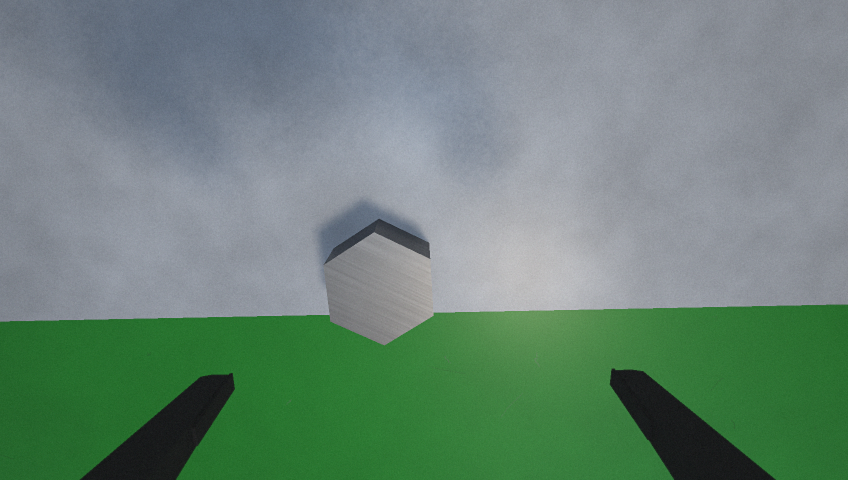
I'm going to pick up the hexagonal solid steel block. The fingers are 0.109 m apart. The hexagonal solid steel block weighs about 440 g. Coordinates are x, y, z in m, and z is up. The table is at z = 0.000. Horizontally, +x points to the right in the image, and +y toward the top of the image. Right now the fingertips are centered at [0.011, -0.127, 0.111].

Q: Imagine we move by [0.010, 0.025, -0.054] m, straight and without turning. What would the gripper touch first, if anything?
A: Nothing
